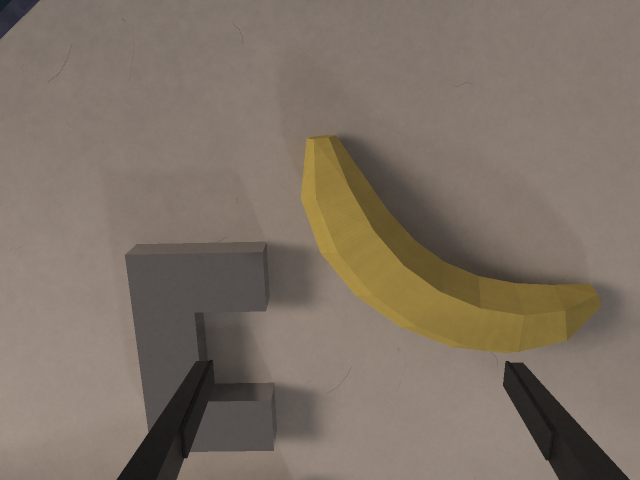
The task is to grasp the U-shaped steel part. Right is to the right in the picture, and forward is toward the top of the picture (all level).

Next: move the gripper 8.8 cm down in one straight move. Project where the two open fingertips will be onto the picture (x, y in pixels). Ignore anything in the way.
[251, 273] and [444, 274]

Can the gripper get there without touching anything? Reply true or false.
false

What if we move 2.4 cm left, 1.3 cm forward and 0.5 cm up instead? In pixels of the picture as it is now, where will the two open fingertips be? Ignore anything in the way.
[124, 342] and [429, 343]

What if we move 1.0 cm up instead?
[206, 390] and [515, 392]
